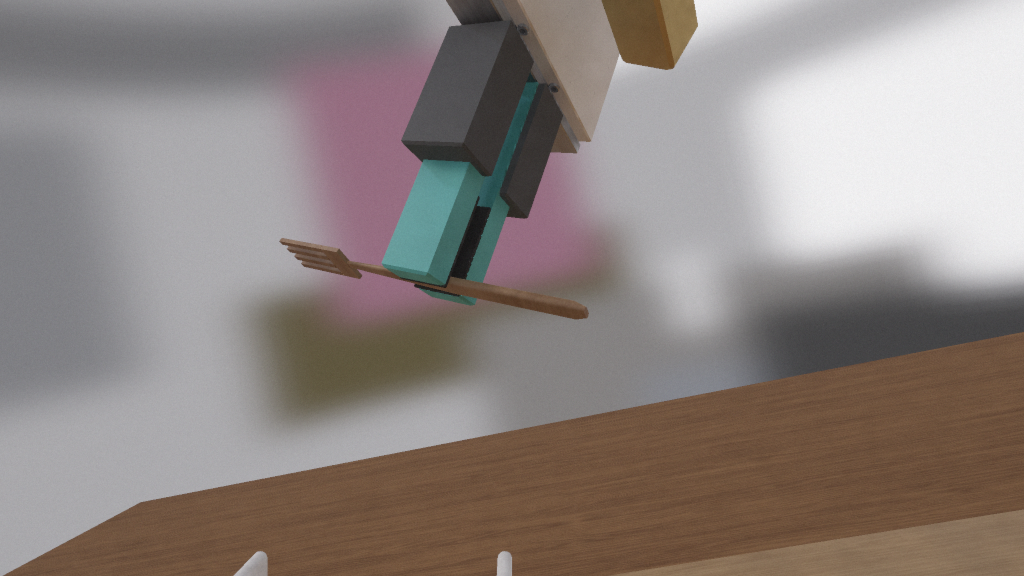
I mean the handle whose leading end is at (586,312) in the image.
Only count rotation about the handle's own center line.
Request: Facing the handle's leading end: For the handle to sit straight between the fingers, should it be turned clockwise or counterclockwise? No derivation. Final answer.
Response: Counterclockwise

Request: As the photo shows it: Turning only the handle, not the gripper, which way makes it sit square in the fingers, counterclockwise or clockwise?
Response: Counterclockwise

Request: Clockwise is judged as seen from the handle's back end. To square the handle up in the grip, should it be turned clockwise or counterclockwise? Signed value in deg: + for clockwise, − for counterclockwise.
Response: +16.0

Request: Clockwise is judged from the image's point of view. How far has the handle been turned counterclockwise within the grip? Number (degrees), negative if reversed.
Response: -16.0
